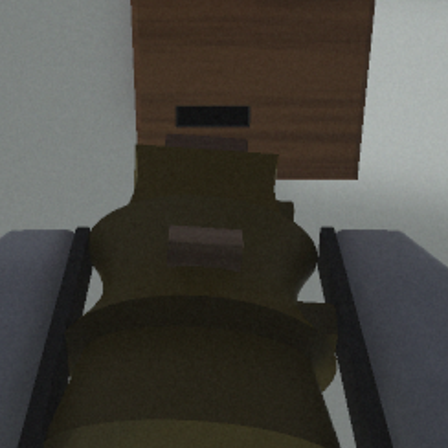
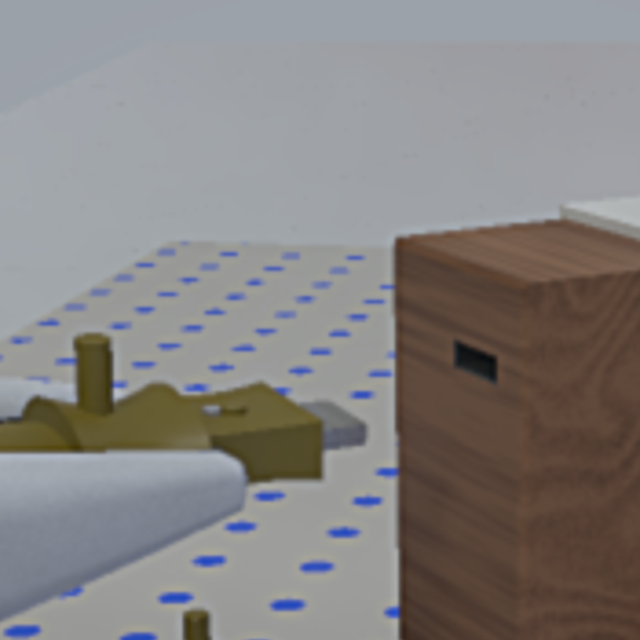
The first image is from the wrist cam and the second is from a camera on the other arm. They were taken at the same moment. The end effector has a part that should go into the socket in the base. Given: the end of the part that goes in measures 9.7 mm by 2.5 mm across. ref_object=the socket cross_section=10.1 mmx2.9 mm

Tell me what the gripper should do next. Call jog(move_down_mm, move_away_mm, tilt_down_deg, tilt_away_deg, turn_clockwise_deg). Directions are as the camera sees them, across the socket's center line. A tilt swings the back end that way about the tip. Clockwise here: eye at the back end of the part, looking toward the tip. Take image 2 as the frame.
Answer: jog(-4.7, -0.3, 1, 1, -4)

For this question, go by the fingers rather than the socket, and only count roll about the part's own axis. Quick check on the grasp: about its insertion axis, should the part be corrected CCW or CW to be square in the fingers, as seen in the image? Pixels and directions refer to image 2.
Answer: CCW
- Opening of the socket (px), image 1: [212, 116]
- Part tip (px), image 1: [206, 144]
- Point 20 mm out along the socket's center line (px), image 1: [214, 189]
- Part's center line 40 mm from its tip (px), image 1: [195, 406]
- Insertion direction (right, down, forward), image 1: [0.00, -0.44, 0.90]
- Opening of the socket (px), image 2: [475, 362]
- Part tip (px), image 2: [348, 421]
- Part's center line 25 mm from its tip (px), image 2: [145, 449]
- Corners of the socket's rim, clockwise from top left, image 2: [454, 341], [496, 358], [496, 383], [454, 365]
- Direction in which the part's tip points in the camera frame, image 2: [0.87, -0.20, 0.44]
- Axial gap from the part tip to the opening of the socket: 17.4 mm
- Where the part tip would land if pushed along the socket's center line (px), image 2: [479, 402]
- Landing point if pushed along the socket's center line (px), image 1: [206, 87]

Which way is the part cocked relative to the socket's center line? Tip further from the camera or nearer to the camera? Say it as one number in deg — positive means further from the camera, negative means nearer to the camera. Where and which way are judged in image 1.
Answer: -1

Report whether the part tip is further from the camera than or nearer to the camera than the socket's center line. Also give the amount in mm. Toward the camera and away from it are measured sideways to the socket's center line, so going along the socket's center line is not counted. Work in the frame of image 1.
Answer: Nearer, 4.6 mm

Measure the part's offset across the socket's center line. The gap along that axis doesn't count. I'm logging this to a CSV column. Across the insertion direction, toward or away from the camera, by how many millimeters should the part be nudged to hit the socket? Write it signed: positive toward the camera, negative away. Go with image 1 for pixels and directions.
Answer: -4.6
